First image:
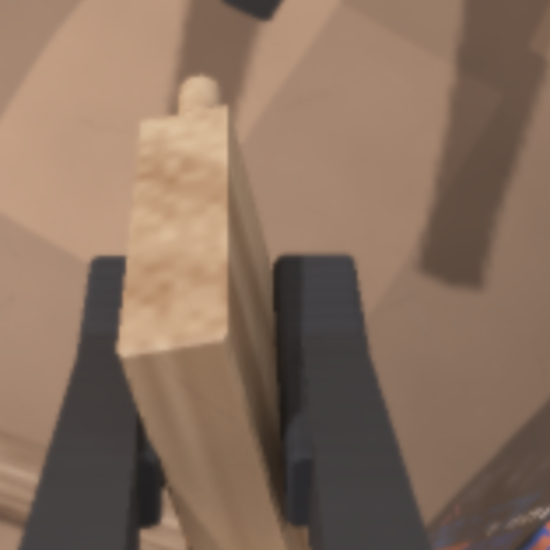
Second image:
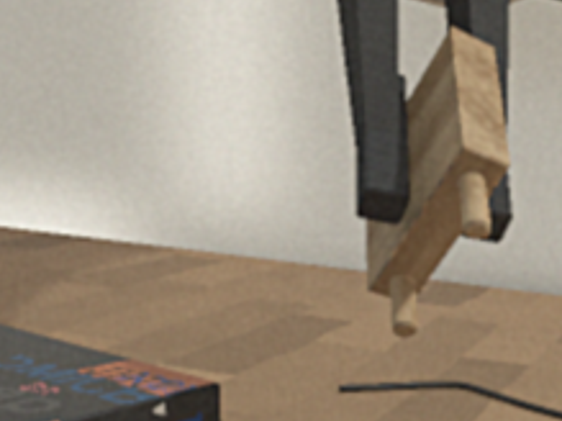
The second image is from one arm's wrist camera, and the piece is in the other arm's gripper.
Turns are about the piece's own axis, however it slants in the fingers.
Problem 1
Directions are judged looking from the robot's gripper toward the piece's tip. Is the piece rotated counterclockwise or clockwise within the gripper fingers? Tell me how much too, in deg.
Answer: 13 degrees counterclockwise

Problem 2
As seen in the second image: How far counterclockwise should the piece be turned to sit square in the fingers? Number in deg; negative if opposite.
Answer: 13

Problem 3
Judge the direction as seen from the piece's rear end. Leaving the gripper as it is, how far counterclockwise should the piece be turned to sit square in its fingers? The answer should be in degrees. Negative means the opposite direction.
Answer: -13

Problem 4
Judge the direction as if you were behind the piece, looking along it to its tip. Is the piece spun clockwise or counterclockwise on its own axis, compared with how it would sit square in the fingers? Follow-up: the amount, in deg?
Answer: 13 degrees counterclockwise
